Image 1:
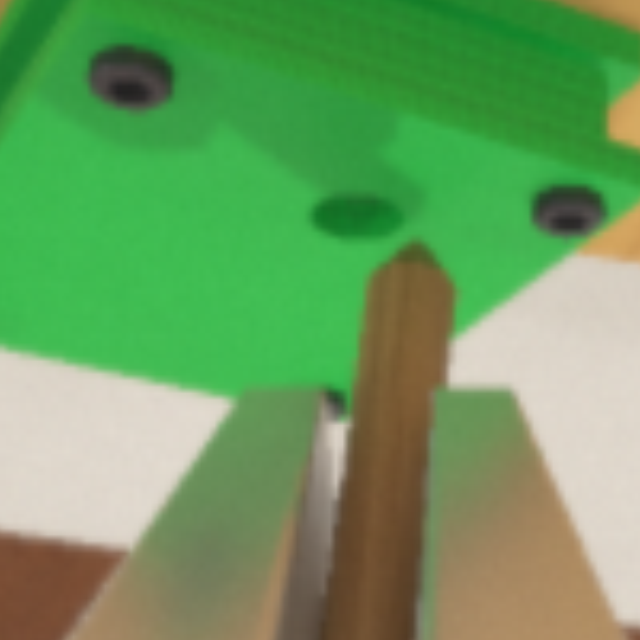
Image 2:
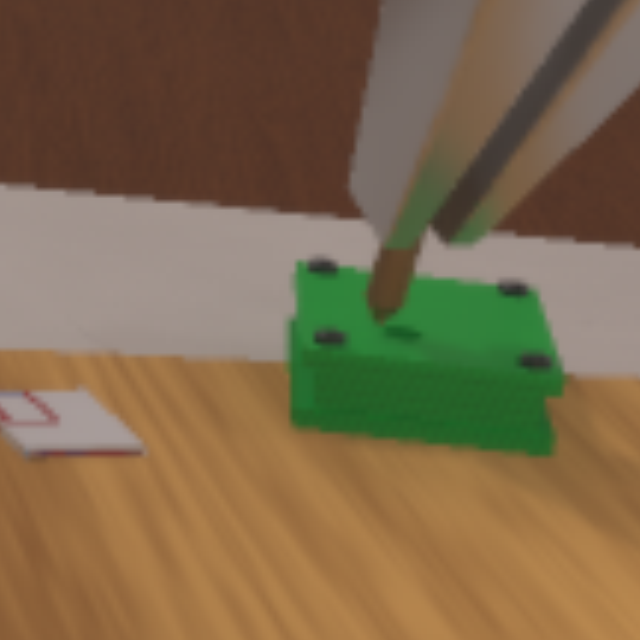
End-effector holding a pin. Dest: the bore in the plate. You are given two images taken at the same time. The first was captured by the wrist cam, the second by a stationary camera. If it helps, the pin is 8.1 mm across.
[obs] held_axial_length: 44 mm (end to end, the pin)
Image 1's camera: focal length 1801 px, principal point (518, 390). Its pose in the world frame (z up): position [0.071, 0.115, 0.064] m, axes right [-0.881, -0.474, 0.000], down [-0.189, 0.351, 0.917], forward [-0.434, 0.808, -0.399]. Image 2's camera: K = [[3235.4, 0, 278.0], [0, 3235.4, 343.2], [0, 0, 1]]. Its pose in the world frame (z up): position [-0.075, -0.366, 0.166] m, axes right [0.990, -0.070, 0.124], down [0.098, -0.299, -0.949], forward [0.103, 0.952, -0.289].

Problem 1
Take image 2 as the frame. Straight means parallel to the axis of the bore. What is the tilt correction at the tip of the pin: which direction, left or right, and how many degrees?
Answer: Right, 8.1°
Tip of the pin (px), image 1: (416, 245)
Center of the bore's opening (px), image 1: (357, 217)
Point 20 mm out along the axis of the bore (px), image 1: (349, 422)
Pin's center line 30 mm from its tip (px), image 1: (382, 540)
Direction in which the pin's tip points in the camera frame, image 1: [0.06, -0.85, 0.53]
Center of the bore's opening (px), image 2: (401, 333)
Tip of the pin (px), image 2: (377, 322)
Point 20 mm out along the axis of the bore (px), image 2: (415, 237)
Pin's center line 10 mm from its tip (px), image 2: (391, 277)
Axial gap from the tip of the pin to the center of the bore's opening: 2.1 mm
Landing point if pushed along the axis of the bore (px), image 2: (376, 332)
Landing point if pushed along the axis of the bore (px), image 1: (417, 224)
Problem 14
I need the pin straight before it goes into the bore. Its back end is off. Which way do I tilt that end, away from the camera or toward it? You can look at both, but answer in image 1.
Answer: Away from the camera.
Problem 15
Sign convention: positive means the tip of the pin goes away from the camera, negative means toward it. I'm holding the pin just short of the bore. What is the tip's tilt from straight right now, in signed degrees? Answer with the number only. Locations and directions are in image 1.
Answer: 8.2
